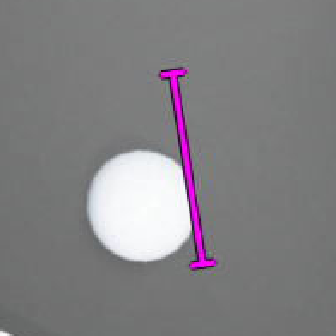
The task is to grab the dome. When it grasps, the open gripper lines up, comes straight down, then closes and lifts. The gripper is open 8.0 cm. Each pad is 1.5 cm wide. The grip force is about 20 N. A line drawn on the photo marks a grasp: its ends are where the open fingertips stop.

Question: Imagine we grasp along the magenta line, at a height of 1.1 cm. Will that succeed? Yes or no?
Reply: No
